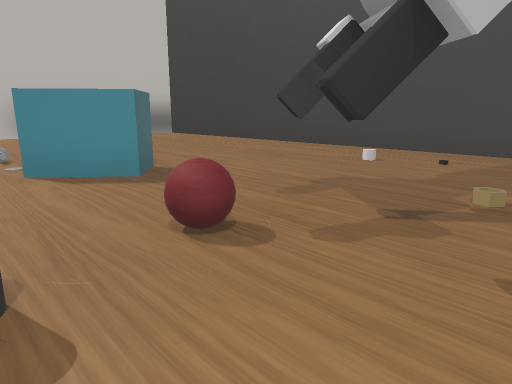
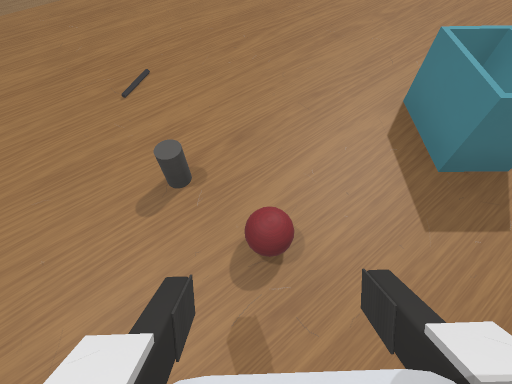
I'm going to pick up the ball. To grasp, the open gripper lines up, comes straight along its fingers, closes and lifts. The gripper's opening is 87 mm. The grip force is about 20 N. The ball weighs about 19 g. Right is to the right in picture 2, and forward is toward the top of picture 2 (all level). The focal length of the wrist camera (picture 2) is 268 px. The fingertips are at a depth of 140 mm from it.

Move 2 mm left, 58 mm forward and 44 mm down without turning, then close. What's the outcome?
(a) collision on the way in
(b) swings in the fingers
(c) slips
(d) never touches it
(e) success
e
